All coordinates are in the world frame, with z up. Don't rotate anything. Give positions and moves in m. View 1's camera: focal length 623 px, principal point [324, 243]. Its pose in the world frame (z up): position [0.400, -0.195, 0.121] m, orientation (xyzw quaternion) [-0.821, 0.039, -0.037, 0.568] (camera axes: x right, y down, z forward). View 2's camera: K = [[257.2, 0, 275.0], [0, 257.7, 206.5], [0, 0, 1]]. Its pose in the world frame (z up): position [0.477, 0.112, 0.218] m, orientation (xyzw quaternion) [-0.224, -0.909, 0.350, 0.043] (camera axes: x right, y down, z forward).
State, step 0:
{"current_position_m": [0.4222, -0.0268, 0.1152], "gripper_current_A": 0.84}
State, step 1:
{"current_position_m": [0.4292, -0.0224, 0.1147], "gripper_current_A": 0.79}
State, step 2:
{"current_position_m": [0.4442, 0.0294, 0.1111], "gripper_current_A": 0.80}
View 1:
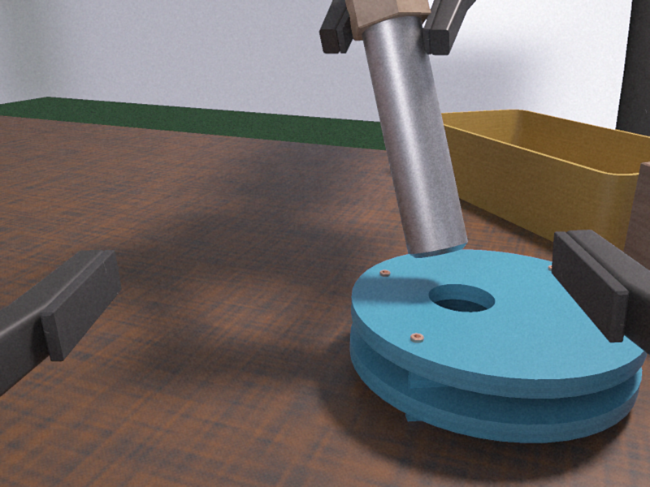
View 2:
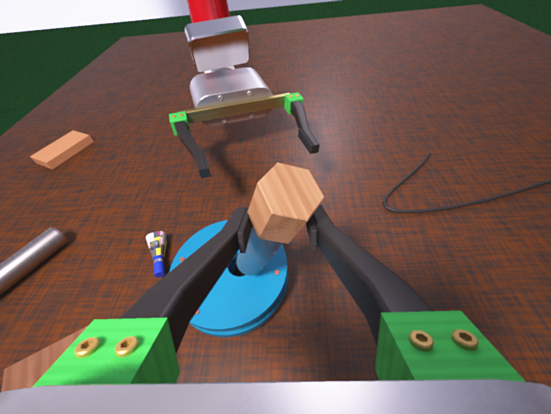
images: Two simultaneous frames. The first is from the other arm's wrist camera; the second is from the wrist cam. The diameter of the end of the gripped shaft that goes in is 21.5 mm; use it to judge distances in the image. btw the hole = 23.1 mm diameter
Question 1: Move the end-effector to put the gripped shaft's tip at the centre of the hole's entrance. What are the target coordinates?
[0.4506, 0.0193, 0.0981]
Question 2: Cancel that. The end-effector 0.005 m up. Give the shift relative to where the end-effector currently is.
[0.0000, 0.0000, 0.0050]
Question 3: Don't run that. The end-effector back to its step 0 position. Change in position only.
[-0.0220, -0.0562, 0.0041]
